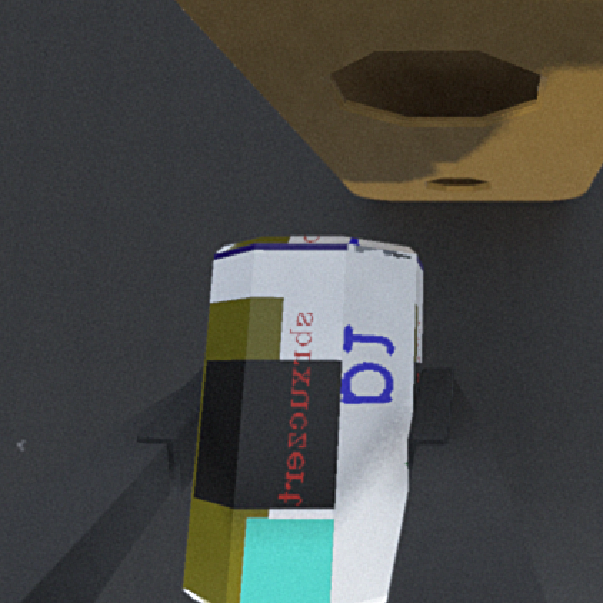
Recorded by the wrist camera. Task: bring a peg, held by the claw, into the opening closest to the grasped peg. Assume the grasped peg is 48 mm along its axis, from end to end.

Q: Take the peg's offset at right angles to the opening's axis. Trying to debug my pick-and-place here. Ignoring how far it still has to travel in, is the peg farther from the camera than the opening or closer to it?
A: Closer
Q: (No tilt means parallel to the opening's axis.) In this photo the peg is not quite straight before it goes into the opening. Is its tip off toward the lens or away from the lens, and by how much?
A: Away from the lens, 2°
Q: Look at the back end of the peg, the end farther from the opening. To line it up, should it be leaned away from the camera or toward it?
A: Away
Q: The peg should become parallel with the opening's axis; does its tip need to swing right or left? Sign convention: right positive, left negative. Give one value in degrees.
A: 0
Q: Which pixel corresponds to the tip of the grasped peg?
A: (325, 253)
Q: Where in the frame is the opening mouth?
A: (437, 94)
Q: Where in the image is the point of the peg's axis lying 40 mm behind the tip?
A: (309, 525)
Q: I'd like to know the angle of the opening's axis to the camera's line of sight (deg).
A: 70°
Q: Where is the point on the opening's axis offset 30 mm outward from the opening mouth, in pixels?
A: (434, 268)
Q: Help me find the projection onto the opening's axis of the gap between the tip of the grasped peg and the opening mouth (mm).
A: 28.1 mm
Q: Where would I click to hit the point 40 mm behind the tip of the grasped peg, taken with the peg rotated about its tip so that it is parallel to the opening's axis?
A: (311, 523)
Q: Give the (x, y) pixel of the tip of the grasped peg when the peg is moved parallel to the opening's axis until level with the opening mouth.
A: (333, 86)
